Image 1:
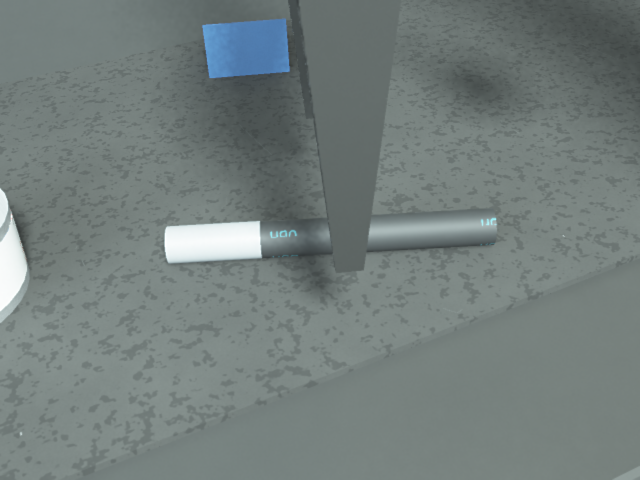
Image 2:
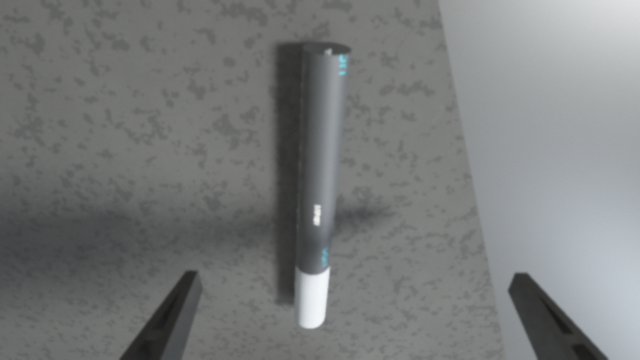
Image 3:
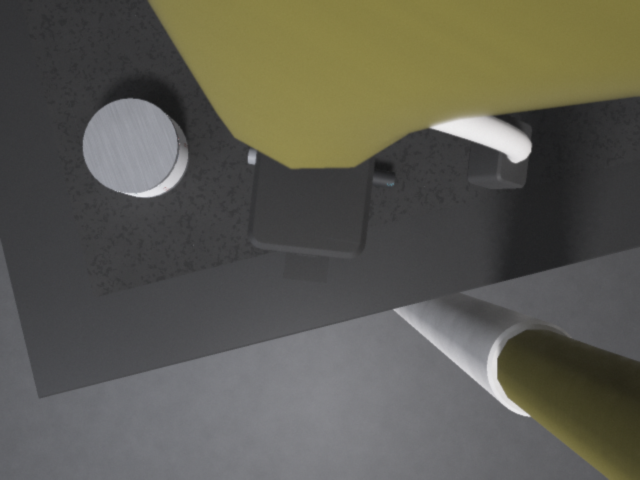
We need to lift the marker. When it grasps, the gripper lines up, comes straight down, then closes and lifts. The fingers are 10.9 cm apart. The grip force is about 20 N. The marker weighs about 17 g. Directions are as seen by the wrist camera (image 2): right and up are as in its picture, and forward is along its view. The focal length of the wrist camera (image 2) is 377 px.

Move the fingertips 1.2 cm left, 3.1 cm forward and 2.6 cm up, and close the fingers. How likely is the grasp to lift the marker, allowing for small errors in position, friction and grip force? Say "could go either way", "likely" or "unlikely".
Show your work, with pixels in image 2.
Open fingertips: [195, 200] and [447, 201]
Their height above the table: 0.4 cm
Way in: clear.
The fingers overlap it by 1.2 cm from their tips.
Width at the pads: 1.6 cm
Once gripped, the pads press on it head-on.
Weight: about 17 g
Center of mass: [316, 214], 0.5 cm horizontally from the middle of where it's gripped
The pads can hold that.
Answer: likely
